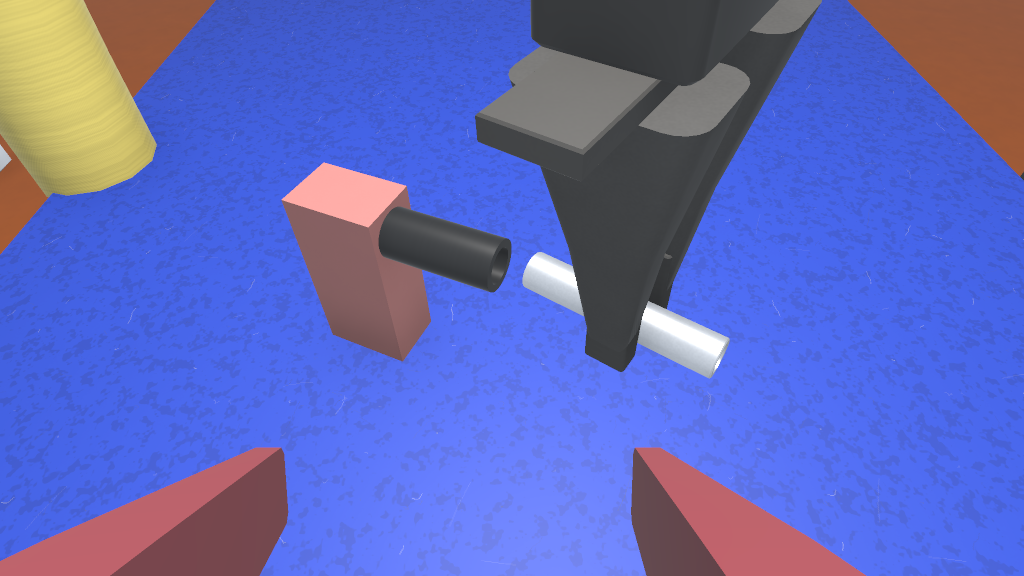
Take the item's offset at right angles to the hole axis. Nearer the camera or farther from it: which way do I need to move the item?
Farther from it.
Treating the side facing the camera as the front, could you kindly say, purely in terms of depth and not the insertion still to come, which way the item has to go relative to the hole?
Toward the back
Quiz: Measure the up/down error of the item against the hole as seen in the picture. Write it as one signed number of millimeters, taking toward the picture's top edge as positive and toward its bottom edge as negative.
+2.3 mm
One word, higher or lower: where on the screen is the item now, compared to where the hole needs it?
higher
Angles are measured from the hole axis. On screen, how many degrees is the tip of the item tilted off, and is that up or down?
8°, up
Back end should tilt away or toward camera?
away
